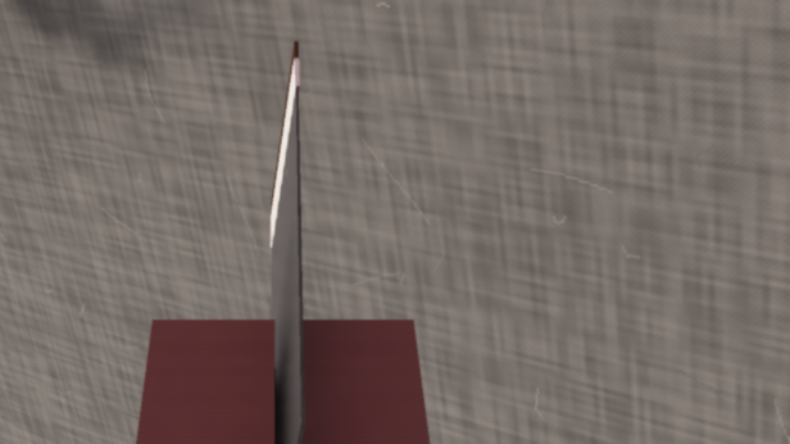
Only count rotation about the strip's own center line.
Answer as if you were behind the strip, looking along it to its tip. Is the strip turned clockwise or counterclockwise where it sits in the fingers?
clockwise

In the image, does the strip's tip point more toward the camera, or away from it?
away

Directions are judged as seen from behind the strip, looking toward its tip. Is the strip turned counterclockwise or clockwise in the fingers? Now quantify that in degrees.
clockwise, 6.7°

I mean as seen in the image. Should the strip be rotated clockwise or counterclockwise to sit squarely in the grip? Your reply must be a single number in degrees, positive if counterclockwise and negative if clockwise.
+6.7
